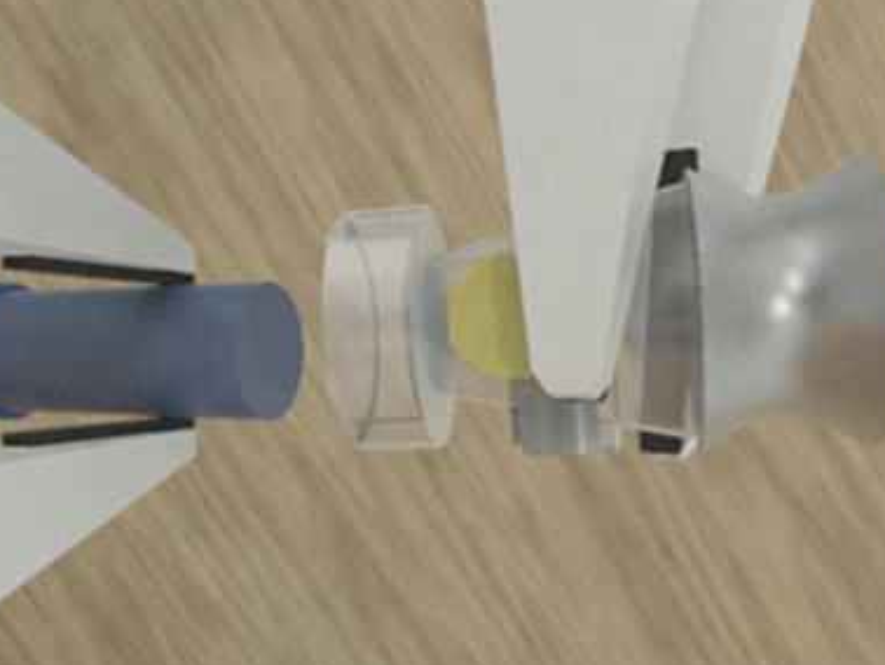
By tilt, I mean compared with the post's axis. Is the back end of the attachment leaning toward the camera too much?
No
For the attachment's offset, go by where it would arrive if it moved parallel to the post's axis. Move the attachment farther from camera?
Yes
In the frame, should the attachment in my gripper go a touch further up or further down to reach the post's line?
down
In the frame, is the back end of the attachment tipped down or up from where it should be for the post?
up
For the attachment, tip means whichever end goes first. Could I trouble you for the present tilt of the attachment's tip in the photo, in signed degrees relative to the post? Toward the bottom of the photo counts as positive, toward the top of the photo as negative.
+3°
